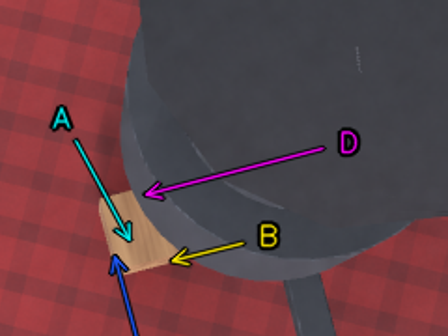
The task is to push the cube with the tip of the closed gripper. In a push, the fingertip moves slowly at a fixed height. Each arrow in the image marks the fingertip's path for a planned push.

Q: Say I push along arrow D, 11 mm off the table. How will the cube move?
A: It slides, and turns counterclockwise by about 35° (seen from above).
